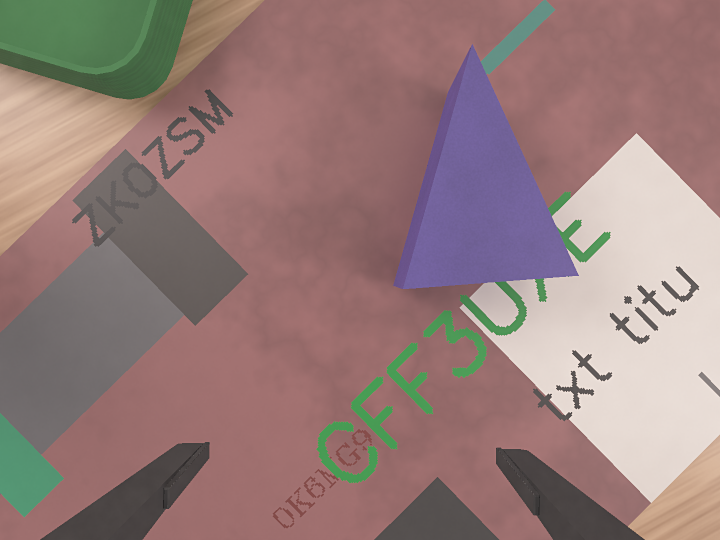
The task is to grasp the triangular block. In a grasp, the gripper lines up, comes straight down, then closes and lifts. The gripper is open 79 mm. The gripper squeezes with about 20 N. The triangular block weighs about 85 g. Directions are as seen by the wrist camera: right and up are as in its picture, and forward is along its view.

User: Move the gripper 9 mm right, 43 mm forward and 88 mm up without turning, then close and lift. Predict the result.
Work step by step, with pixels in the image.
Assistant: Open fingertips: [277, 170] and [480, 175]
Their height above the table: 21 mm
Way in: a finger hits the triangular block at [497, 159].
Answer: A finger hits the triangular block on the way in.
